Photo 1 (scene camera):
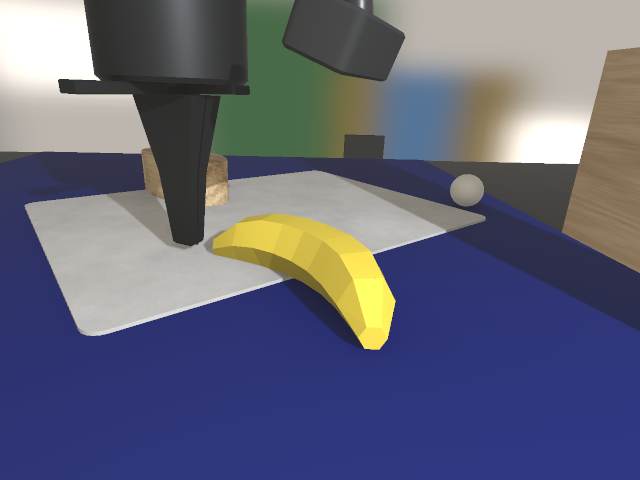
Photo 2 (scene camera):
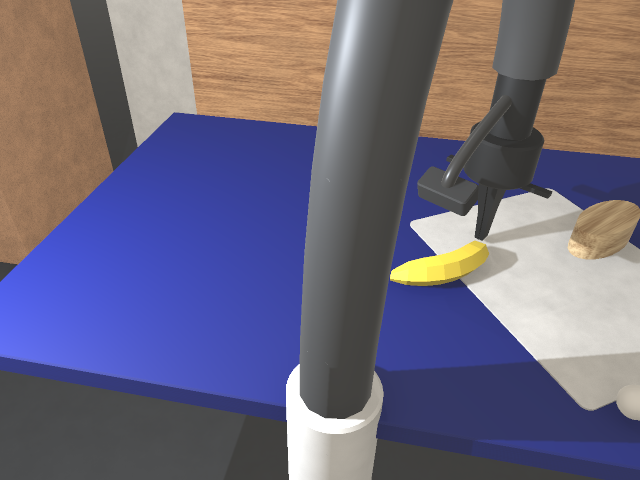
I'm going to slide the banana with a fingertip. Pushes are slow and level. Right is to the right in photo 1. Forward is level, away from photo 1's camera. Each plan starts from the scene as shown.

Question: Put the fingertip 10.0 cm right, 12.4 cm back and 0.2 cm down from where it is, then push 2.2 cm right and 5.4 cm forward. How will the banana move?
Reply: It slides, and turns counterclockwise by about 25° (seen from above).

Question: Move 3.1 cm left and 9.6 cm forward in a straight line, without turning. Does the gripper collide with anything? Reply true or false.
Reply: false

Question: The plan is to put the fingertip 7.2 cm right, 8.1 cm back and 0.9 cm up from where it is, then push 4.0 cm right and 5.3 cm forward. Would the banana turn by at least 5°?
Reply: Yes

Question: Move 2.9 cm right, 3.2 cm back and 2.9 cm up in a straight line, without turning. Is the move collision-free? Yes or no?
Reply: Yes
